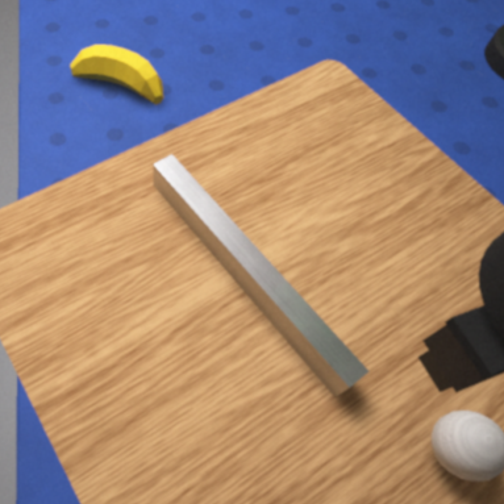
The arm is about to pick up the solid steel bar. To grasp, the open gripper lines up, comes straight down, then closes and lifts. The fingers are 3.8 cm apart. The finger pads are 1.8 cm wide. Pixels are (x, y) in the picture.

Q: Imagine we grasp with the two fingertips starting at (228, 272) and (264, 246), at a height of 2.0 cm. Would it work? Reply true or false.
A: true
